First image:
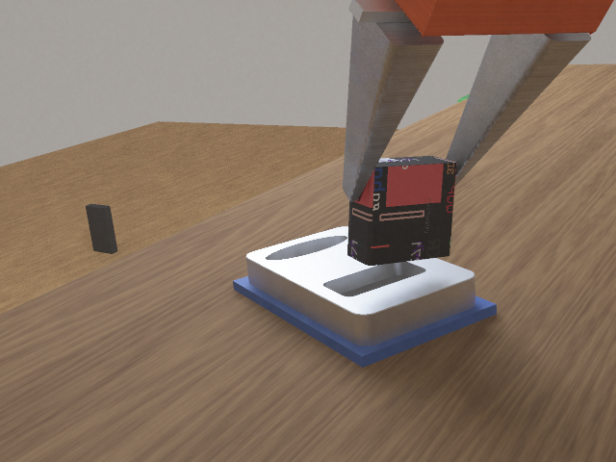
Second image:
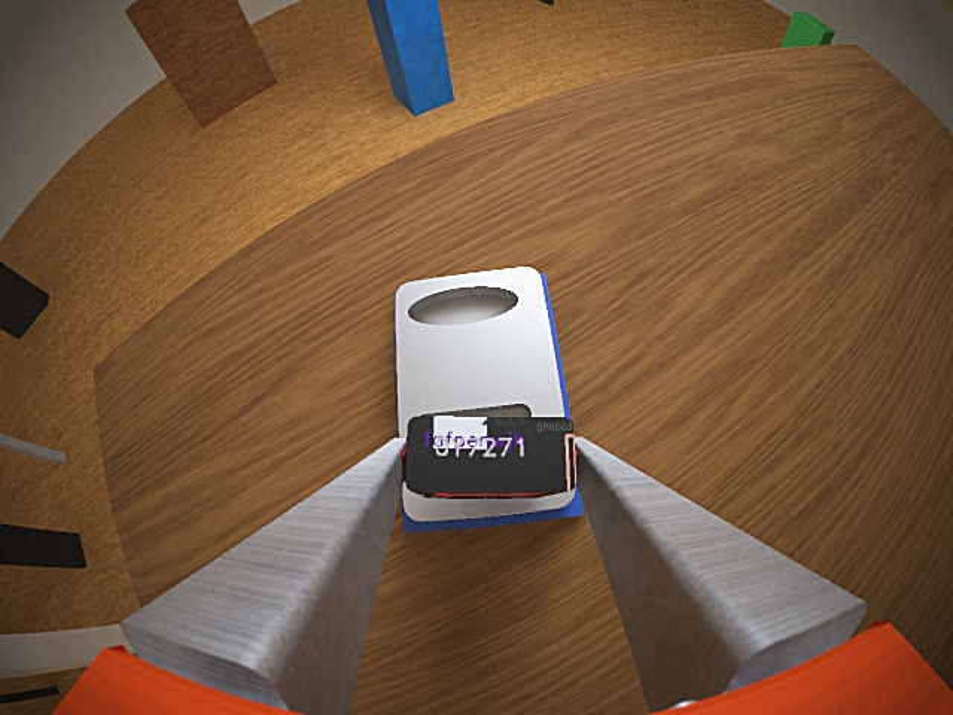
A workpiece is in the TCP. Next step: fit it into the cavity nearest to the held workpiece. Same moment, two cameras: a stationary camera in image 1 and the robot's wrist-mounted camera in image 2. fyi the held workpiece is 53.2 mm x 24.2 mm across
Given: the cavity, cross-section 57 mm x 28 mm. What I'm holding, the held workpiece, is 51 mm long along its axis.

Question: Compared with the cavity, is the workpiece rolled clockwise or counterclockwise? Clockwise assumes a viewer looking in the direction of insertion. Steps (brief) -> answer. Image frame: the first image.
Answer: Across its lower end, its midline runs from x=356, y=260 to x=438, y=250
Matched to the cavity, that would run from x=358, y=261 to x=436, y=249
So it's rolled about 5° clockwise
Answer: Clockwise

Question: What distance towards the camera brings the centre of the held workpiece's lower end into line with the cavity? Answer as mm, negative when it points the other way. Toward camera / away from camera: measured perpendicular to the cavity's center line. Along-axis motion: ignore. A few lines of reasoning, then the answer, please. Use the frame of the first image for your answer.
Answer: Lower end at x=398, y=255, cavity at x=374, y=277
Gap along the axis ≈ 17.2 mm
Pushed straight in, it lands at x=400, y=284
Its miss has a component of 8.7 px towards the camera
Scale that way ≈ 0.67 px/mm
Offset = 8.7 / 0.67 = 13.0 mm
Answer: -13.0

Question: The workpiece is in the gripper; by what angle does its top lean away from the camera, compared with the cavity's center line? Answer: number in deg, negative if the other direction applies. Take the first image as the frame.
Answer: +5
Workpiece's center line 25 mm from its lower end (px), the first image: x=401, y=210
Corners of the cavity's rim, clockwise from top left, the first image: x=319, y=284, x=398, y=258, x=429, y=270, x=348, y=298
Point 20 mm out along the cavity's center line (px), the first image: x=372, y=243
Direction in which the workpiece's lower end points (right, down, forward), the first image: [-0.03, 0.97, 0.25]
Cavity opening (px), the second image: x=474, y=436
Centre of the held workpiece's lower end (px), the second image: x=482, y=471
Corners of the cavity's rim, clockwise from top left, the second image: x=415, y=414, x=529, y=402, x=537, y=458, x=418, y=470
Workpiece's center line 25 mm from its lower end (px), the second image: x=486, y=464
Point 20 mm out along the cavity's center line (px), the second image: x=470, y=429
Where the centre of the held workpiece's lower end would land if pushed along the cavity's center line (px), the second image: x=485, y=474

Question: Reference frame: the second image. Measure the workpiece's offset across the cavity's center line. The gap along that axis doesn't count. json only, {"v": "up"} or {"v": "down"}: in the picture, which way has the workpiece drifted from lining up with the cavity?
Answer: {"v": "down"}

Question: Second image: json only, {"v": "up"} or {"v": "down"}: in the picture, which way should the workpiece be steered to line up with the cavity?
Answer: {"v": "up"}
